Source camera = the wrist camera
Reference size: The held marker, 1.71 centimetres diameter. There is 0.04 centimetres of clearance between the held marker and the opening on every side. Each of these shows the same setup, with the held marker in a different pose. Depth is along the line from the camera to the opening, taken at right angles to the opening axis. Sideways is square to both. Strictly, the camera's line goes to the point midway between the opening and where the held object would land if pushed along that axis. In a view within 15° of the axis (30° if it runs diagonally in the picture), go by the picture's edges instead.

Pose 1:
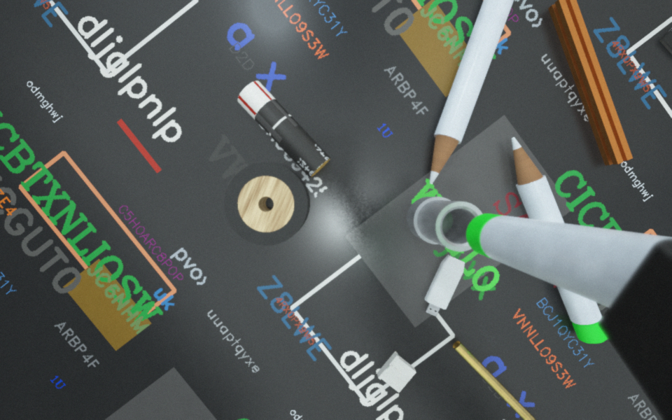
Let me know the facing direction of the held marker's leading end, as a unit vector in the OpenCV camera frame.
[0.00, -0.05, 1.00]

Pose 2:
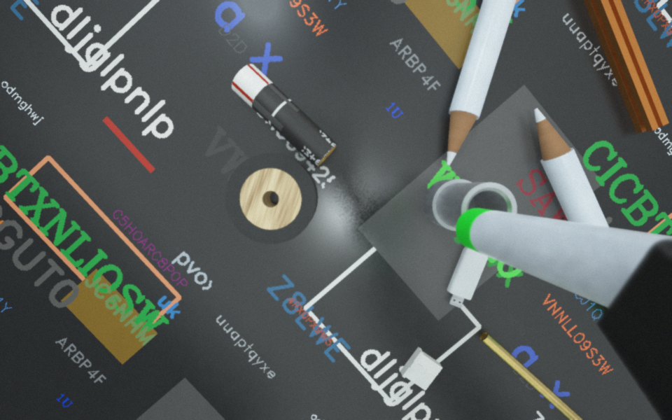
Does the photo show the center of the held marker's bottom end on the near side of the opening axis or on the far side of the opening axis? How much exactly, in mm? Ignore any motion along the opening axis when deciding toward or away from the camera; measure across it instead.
9 mm to the near side
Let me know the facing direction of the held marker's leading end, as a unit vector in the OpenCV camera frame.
[-0.05, -0.08, 1.00]

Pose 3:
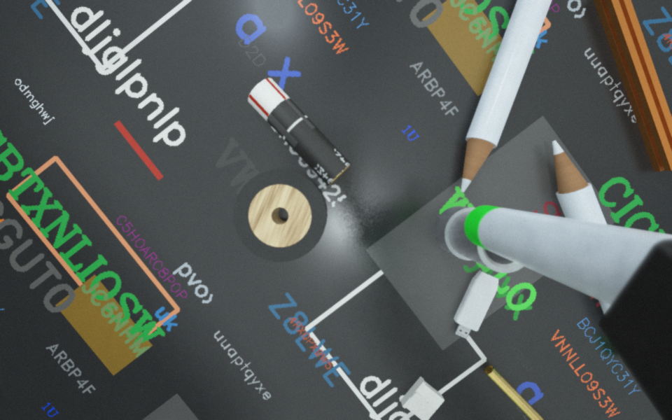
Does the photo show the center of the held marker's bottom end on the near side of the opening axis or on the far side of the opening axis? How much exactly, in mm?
14 mm to the near side
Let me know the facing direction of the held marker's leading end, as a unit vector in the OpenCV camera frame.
[-0.01, -0.09, 1.00]

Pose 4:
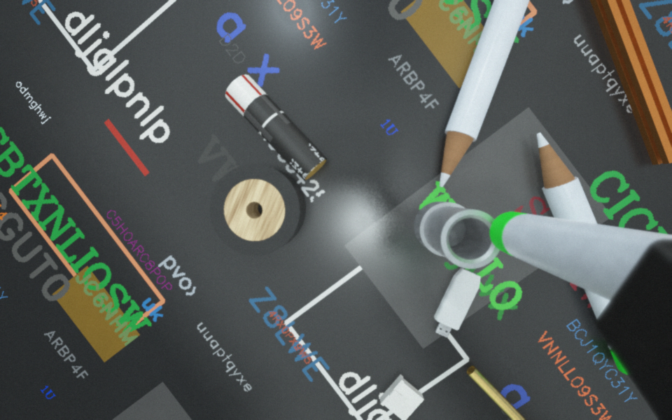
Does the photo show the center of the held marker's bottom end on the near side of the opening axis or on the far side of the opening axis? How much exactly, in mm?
14 mm to the far side
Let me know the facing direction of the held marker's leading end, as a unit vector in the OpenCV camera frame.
[0.10, -0.06, 0.99]

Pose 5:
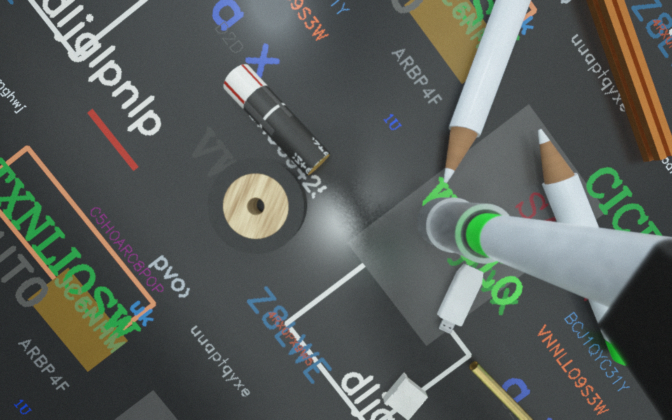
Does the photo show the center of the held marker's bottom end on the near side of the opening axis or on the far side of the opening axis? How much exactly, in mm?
0 mm
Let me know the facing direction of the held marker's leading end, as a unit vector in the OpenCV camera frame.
[0.00, -0.05, 1.00]

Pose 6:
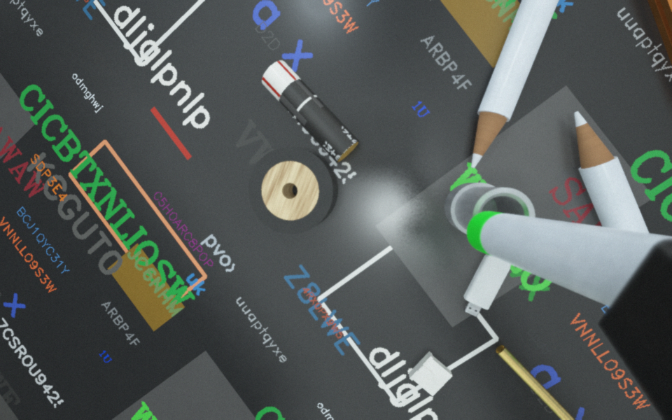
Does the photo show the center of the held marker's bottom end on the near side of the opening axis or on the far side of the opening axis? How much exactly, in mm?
6 mm to the near side
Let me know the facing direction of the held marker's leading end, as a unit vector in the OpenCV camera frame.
[0.00, -0.06, 1.00]
